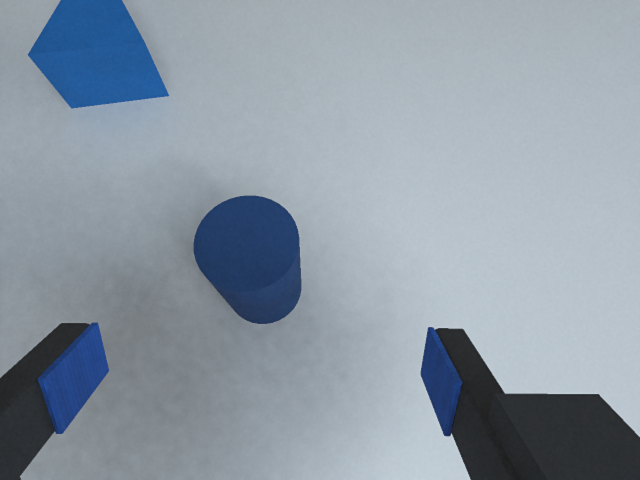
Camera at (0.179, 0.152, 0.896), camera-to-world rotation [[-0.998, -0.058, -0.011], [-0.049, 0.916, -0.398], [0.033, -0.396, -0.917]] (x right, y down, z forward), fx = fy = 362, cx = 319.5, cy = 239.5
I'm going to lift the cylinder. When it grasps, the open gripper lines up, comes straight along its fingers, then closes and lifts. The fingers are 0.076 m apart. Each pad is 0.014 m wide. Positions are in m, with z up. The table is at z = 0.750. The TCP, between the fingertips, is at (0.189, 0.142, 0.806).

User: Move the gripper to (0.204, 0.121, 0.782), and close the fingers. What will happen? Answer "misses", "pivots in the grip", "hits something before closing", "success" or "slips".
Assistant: success

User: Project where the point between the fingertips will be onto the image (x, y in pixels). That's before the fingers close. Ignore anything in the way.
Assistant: (234, 285)
